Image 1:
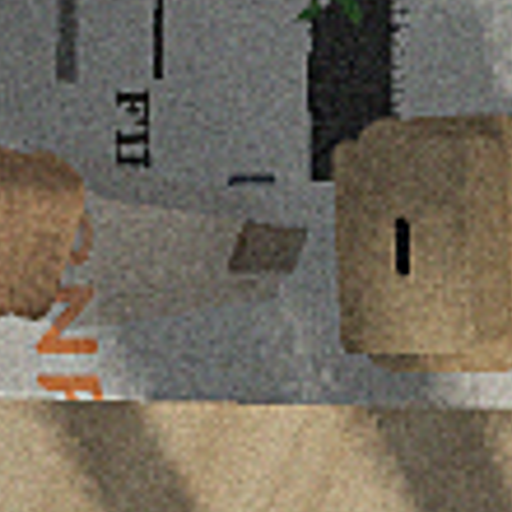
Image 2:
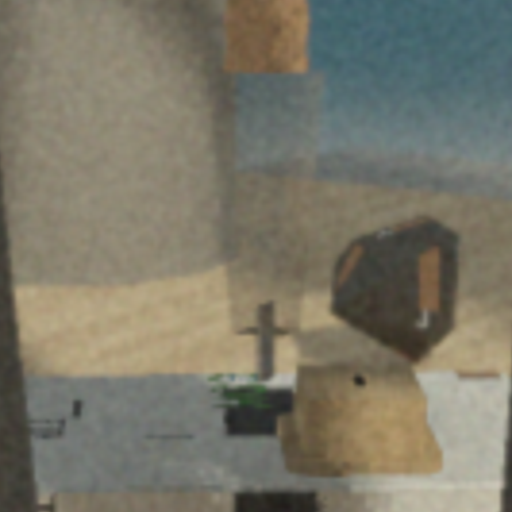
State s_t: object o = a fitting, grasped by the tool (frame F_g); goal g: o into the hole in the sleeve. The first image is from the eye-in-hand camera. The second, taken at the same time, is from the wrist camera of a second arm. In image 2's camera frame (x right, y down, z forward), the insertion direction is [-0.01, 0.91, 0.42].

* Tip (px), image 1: [298, 249]
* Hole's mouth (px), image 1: [402, 247]
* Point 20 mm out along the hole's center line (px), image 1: [255, 258]
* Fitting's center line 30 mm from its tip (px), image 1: [56, 236]
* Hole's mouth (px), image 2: [359, 381]
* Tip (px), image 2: [266, 379]
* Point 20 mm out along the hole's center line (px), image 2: [363, 194]
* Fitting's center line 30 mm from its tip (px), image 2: [266, 90]
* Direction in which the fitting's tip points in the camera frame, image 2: [-0.01, 0.93, 0.36]
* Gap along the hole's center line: 0.3 mm
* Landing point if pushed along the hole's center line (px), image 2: [266, 381]
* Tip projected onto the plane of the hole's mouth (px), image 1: [299, 249]

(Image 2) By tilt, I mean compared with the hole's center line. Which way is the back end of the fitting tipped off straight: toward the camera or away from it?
The back end is tipped away from the camera.

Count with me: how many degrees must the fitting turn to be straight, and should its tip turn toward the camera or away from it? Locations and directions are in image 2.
4 degrees, away from the camera.

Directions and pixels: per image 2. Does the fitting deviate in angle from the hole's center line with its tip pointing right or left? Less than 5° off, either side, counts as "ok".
ok

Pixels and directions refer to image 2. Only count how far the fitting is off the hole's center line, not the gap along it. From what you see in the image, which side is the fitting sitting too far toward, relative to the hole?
The left

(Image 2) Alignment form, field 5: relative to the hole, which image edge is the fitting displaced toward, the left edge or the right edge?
Left edge

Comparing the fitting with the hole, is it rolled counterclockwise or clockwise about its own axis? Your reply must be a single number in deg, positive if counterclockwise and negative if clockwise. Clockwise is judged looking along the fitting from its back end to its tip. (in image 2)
-26

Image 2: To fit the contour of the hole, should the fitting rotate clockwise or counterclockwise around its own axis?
Counterclockwise

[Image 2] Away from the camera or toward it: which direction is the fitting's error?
Toward the camera.

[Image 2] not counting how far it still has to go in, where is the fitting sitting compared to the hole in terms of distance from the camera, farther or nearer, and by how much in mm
nearer, 0.9 mm
